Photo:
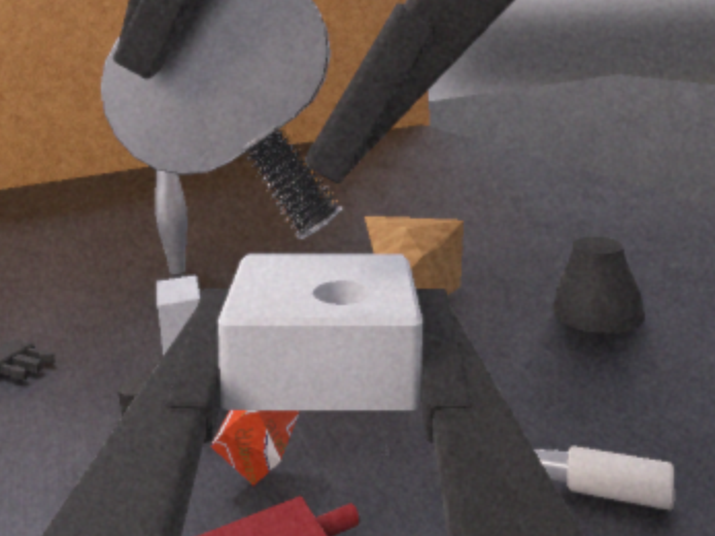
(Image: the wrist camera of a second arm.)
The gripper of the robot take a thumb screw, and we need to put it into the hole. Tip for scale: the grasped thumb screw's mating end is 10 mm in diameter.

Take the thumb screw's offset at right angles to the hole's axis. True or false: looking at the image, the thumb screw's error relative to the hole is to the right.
False

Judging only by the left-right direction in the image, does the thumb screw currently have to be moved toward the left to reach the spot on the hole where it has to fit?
No

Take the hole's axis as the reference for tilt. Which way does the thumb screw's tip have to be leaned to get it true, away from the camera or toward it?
Away

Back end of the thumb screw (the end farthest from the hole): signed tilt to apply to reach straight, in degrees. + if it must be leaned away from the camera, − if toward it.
-10°

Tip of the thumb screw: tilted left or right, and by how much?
Right by 34°

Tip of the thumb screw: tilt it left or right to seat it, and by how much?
Left by 34°
